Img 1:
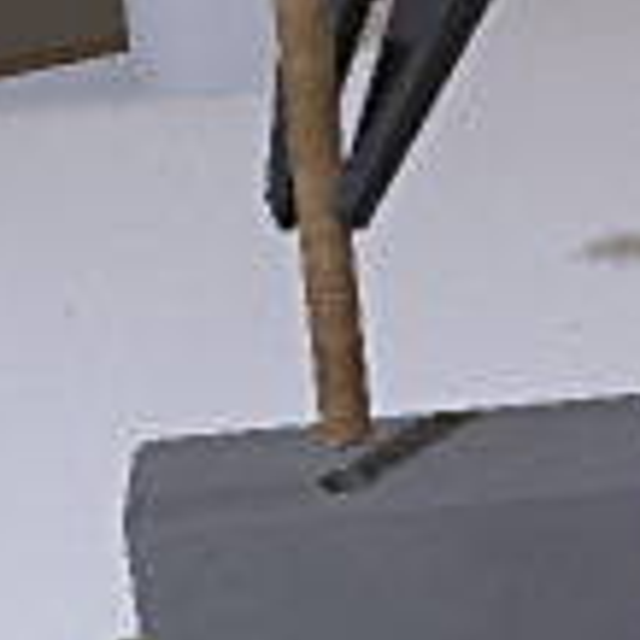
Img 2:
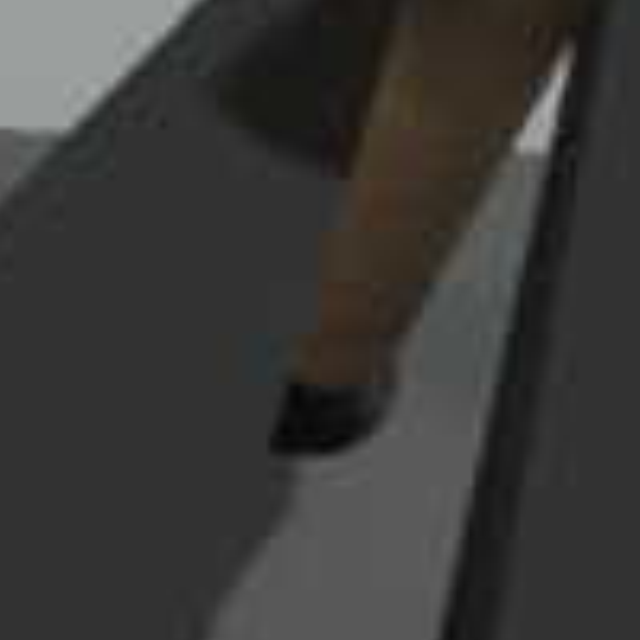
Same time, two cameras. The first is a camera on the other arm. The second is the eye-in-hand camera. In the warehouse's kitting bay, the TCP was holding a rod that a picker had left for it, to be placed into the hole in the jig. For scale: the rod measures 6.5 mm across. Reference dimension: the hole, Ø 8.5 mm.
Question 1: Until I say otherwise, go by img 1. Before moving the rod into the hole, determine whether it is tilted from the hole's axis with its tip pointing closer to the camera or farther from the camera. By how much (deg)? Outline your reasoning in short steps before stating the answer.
If it were straight, the rod would be seen about 68° from end-on
It's seen about 69° from end-on
Its upper end leans 69 - 68 = 1° farther from the camera, so its tip points closer to the camera
Answer: 1° closer
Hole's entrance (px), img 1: [350, 480]
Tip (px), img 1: [347, 440]
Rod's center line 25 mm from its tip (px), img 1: [327, 250]
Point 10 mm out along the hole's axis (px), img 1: [343, 407]
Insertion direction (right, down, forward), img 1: [0.08, 0.90, 0.44]
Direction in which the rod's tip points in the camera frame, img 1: [0.08, 0.90, 0.43]
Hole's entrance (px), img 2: [304, 367]
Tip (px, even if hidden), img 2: [326, 322]
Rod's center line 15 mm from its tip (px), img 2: [402, 172]
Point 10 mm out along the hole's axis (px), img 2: [349, 273]
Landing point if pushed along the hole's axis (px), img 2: [302, 372]
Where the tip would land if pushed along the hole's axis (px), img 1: [351, 479]
